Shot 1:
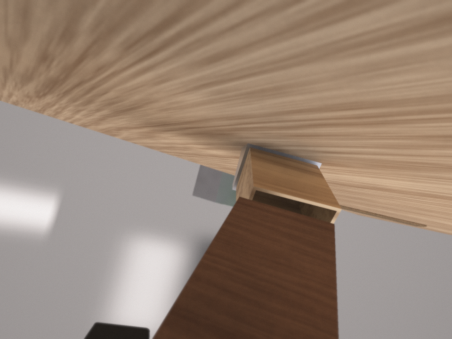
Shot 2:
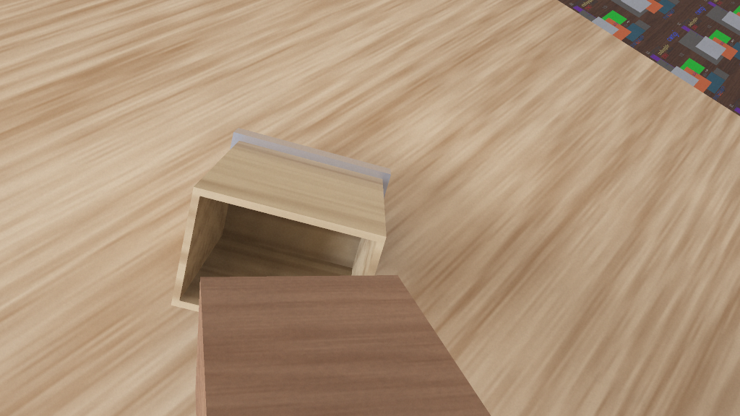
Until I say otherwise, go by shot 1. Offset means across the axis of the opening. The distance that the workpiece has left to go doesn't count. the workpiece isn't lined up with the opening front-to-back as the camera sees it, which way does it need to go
back, away from the camera

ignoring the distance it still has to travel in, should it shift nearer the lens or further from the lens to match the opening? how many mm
further from the lens, 5.7 mm

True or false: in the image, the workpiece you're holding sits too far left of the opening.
True

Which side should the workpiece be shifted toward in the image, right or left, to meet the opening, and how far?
Right, 3.7 mm

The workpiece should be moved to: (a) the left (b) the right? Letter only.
b

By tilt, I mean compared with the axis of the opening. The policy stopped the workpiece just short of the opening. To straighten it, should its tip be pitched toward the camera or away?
Its tip should be pitched toward the camera.

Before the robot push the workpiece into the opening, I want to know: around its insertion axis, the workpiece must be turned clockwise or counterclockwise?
Clockwise

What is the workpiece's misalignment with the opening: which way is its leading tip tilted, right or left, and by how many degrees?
Right, 14 degrees

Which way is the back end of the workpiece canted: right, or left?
It's canted left.

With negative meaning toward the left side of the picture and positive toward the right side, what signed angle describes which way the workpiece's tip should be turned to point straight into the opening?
-14°
